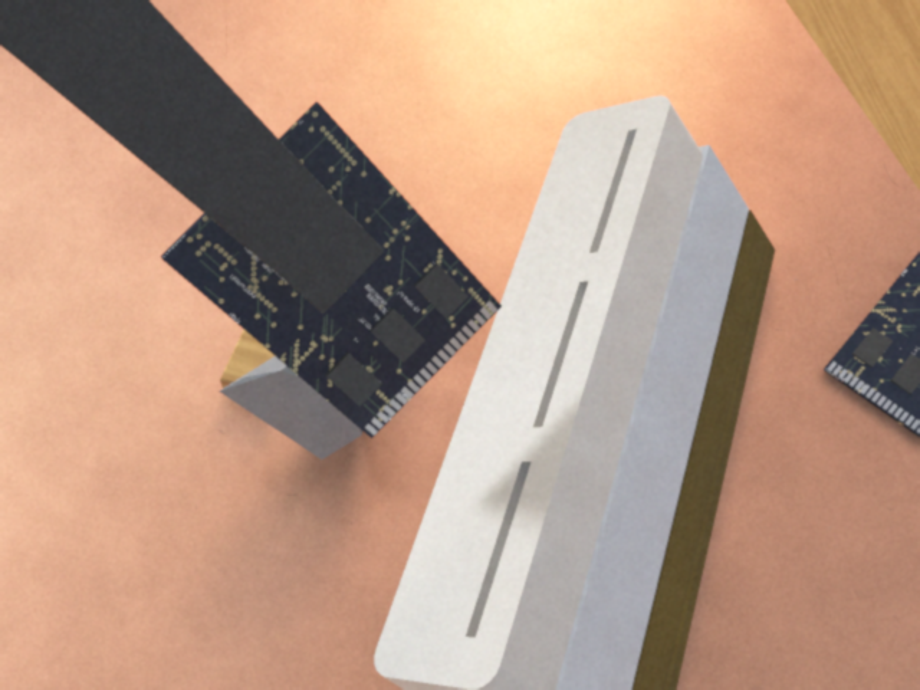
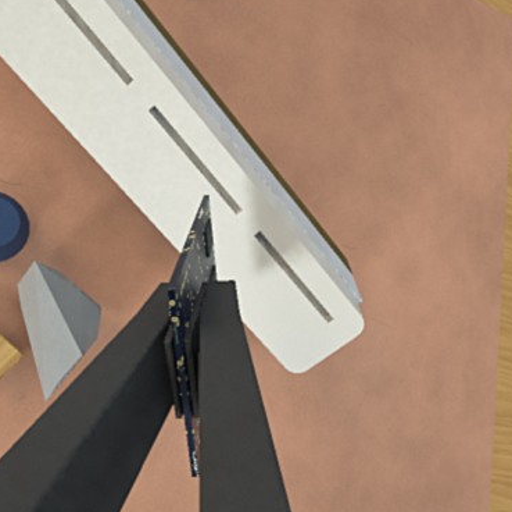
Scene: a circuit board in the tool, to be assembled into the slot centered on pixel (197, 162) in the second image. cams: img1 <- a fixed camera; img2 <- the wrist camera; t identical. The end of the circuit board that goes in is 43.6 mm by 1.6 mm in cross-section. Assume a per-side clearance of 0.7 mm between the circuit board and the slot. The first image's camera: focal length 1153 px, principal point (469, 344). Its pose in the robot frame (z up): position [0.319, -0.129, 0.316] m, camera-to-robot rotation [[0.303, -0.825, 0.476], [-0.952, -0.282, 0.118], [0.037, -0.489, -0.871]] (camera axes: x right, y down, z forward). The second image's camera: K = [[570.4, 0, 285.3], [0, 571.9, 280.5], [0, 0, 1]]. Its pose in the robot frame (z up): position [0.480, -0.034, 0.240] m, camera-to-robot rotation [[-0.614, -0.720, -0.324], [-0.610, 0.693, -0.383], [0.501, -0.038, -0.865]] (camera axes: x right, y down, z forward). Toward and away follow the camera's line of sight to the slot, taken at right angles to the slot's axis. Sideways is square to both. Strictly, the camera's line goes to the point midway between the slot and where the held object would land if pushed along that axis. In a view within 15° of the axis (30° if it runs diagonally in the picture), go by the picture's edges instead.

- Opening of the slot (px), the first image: (561, 351)
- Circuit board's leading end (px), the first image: (436, 371)
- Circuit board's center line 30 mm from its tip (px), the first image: (359, 296)
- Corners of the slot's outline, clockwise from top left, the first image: (579, 281), (588, 280), (542, 427), (532, 427)
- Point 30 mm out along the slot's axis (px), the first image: (499, 281)
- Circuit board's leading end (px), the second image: (213, 263)
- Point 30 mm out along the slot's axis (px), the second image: (185, 182)
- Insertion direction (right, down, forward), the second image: [-0.03, -0.39, 0.92]
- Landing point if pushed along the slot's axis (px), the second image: (220, 234)
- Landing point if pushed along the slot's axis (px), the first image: (501, 434)
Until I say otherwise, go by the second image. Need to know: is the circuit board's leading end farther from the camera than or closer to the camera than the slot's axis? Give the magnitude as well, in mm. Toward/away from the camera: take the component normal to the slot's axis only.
Farther, 21 mm
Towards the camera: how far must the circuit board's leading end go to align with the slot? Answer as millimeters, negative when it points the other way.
21
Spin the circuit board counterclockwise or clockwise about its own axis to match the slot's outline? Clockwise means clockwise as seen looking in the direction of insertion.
Counterclockwise
